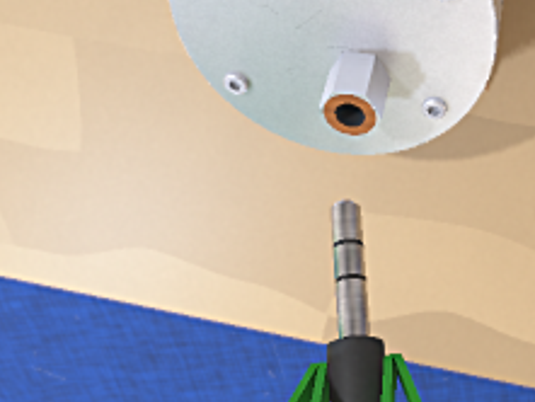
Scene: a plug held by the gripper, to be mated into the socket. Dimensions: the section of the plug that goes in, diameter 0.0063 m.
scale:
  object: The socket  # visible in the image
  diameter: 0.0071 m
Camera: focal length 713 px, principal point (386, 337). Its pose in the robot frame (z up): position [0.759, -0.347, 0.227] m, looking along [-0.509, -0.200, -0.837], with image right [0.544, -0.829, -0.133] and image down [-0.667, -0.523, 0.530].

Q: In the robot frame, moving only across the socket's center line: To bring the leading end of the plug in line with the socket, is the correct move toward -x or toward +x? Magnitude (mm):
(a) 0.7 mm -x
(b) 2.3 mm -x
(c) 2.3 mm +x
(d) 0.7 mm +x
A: b
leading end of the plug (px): (345, 204)
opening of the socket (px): (349, 115)

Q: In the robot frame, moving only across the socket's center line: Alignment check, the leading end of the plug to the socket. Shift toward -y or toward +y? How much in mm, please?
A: 3.2 mm +y

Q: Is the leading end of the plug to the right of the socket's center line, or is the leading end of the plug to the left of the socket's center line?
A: right

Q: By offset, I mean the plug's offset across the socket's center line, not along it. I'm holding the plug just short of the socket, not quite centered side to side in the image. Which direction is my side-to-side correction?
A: Leftward.

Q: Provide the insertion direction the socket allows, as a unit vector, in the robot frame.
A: [0.42, 0.22, -0.88]
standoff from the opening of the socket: 26.1 mm

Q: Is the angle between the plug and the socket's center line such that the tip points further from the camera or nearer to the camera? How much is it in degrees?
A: 11 deg nearer

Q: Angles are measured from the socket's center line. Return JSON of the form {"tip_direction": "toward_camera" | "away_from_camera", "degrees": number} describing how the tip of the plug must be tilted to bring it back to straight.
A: {"tip_direction": "away_from_camera", "degrees": 11}
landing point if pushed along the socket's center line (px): (366, 115)
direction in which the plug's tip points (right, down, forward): [-0.08, -0.96, 0.26]

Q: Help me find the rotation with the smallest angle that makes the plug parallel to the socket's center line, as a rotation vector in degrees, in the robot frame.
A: [-17, 6, -7]

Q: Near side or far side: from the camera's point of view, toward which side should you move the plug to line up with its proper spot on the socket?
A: Far side

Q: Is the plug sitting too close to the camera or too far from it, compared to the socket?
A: Too close

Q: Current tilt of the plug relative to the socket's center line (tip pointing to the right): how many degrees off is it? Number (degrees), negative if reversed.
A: -16

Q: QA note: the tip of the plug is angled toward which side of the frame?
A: Left
